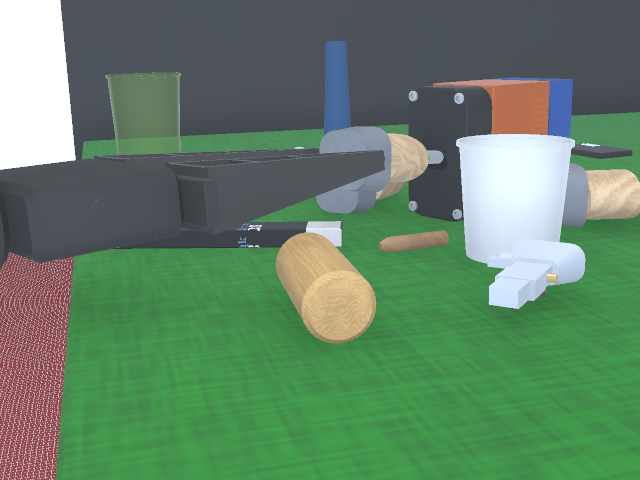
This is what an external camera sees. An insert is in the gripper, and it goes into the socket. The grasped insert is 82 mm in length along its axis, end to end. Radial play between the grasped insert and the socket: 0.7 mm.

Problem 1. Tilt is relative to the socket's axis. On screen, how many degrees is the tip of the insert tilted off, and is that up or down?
3°, down

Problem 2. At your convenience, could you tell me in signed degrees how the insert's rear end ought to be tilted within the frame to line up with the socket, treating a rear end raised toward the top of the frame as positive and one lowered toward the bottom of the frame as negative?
-3°

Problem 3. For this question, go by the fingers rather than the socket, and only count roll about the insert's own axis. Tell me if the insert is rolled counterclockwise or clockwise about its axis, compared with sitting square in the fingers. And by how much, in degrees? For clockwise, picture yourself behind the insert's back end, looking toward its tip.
counterclockwise, 1 deg

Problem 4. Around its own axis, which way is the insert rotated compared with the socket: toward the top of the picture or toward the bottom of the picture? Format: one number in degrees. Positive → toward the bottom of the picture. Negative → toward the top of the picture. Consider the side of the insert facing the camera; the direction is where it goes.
-3

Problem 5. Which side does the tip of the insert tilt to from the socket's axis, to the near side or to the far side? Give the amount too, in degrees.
far side, 12 deg

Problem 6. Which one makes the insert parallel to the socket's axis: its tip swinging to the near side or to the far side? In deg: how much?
near side, 12 deg

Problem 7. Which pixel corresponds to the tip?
x=426, y=156

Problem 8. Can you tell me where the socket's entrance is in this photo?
x=430, y=161

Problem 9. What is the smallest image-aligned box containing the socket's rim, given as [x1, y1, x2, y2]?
[415, 153, 446, 170]

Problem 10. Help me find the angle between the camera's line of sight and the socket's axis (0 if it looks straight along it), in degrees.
44 deg

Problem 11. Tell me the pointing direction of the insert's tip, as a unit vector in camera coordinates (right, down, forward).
[0.62, -0.10, 0.78]

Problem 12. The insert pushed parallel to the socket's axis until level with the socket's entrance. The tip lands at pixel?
x=429, y=156
